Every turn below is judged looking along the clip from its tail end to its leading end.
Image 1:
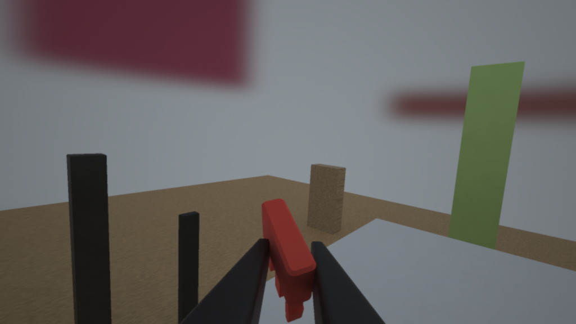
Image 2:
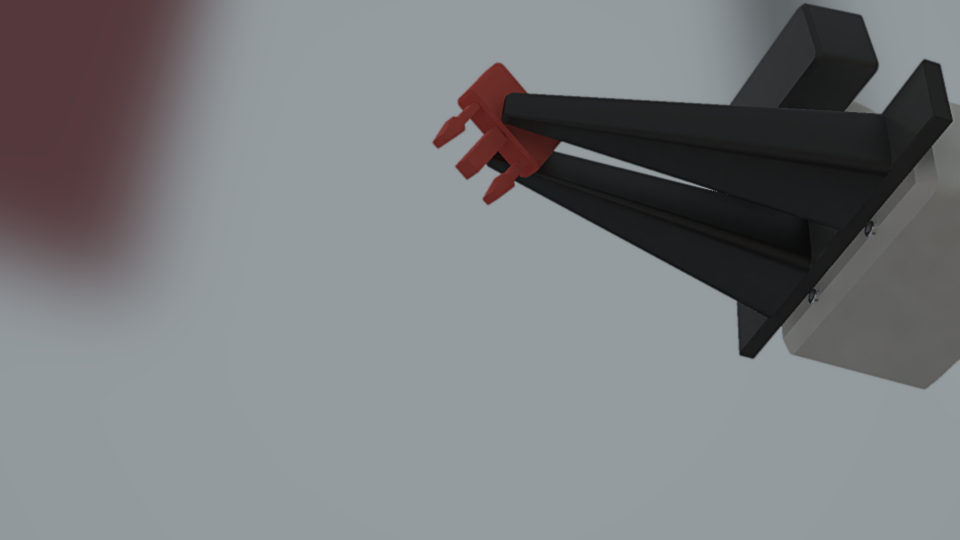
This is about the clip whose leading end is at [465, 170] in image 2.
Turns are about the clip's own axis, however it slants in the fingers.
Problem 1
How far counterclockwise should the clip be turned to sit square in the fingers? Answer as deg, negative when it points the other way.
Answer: -23

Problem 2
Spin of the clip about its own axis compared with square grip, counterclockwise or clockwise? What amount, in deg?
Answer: Counterclockwise, 23°
